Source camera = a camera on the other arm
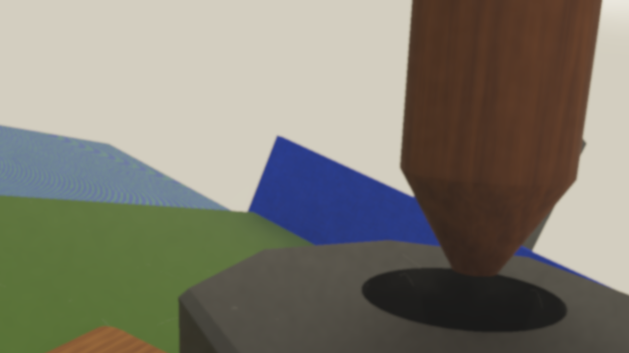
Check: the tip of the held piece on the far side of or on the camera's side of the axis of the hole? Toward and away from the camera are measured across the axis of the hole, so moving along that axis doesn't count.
Far side
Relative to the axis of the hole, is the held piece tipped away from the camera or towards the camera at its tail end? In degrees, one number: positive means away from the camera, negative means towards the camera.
0
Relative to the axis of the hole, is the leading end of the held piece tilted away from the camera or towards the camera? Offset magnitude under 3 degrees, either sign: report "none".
none
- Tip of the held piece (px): (474, 269)
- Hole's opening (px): (460, 295)
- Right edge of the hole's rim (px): (566, 307)
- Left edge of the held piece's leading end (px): (451, 267)
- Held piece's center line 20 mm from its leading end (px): (489, 136)
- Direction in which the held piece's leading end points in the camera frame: [-0.03, 0.96, 0.26]
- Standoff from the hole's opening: 0 mm
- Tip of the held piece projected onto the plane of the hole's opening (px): (474, 270)
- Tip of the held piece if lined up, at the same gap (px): (461, 294)
